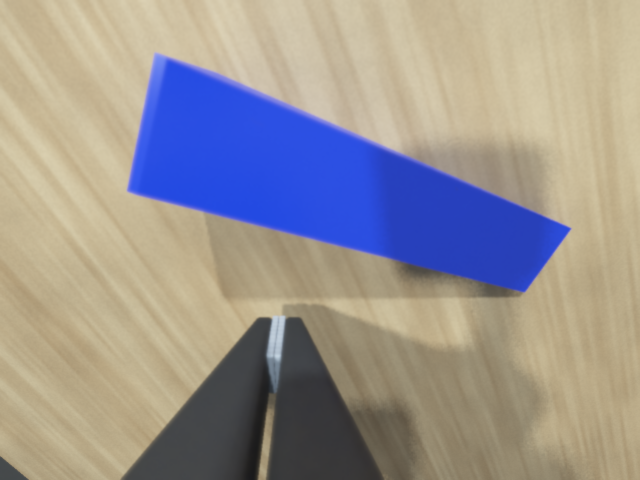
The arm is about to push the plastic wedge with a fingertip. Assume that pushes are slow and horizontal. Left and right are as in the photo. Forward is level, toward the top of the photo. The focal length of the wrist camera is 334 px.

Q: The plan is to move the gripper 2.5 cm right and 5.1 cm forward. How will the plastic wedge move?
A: It slides, and turns counterclockwise by about 20° (seen from above).

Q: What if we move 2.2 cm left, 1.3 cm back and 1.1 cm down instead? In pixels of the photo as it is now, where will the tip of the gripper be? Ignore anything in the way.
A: (223, 344)
